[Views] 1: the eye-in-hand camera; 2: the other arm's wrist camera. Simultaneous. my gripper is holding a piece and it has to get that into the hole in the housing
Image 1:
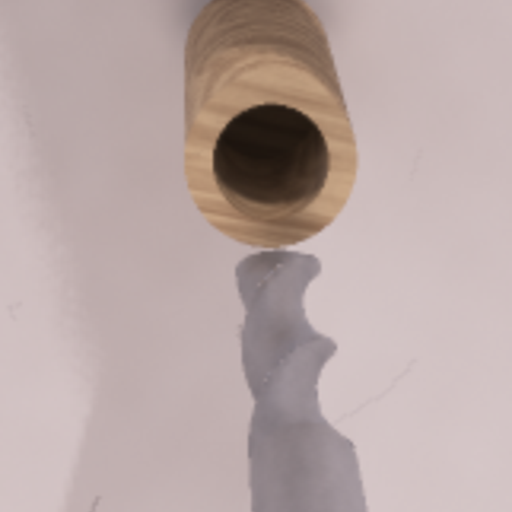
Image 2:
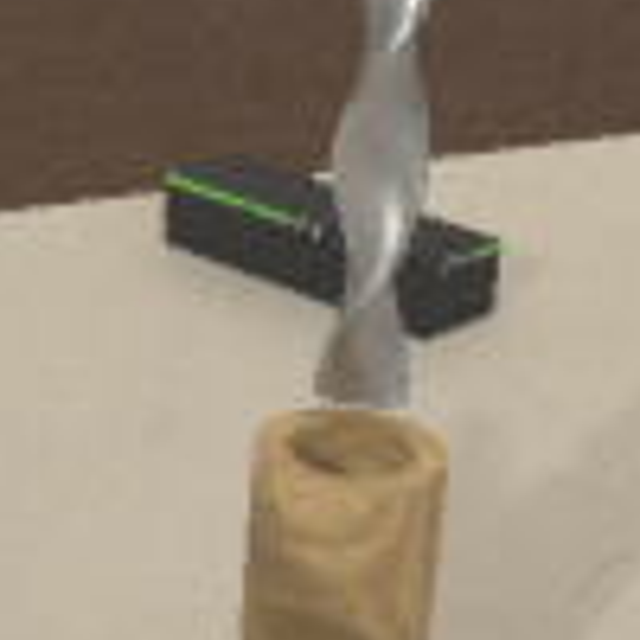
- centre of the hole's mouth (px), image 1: (271, 163)
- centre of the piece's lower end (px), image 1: (278, 268)
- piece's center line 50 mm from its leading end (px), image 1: (301, 446)
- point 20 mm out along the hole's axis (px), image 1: (278, 218)
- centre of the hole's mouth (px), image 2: (350, 448)
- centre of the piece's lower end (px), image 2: (359, 397)
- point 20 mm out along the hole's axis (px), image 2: (367, 264)
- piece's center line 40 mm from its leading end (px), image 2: (391, 34)
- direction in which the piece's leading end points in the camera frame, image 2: [-0.04, 0.93, 0.35]
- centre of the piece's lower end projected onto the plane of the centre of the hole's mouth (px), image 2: (359, 399)
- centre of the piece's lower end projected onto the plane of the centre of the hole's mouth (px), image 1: (278, 268)
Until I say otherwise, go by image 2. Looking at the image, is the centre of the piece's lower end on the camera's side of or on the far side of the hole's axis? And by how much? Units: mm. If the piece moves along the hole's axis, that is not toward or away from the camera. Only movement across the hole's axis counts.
far side, 12.4 mm
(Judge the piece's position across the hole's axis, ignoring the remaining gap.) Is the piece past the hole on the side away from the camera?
Yes
